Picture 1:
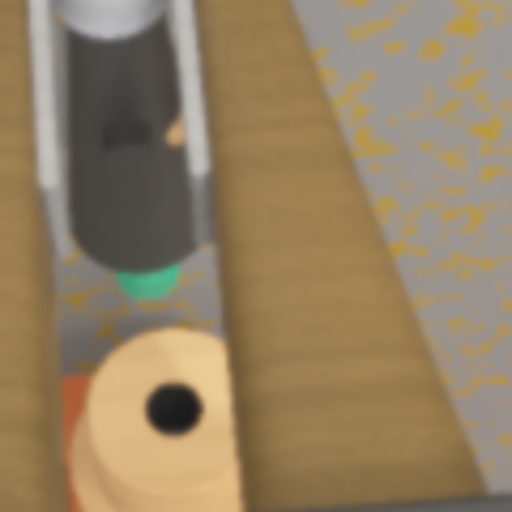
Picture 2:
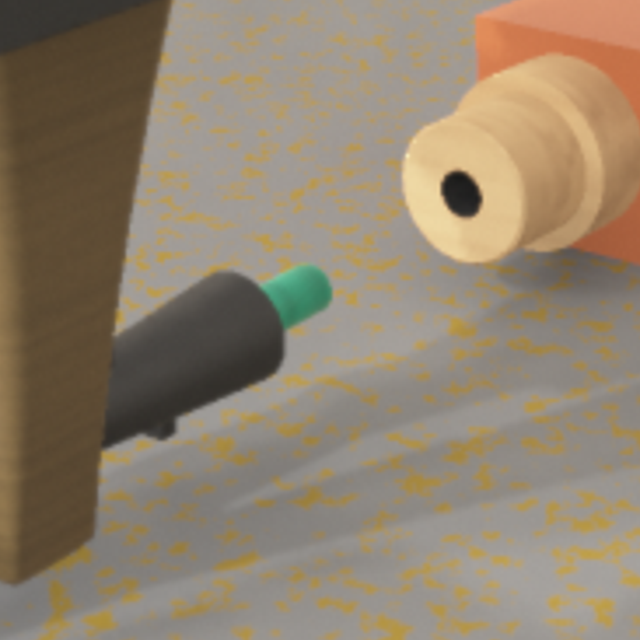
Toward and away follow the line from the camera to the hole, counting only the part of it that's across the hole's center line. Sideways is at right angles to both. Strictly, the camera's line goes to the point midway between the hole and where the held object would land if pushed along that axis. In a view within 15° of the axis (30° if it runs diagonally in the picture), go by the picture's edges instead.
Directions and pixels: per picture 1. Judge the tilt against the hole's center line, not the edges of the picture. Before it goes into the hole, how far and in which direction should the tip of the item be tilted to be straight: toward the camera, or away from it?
2° away from the camera

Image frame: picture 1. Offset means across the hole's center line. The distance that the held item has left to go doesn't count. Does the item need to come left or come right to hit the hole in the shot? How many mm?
Right, 0.8 mm

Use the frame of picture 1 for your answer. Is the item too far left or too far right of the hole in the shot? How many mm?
Left, 0.8 mm

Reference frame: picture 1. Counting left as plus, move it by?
-0.8 mm

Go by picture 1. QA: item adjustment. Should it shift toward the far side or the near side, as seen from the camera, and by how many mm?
Near side, 1.4 mm
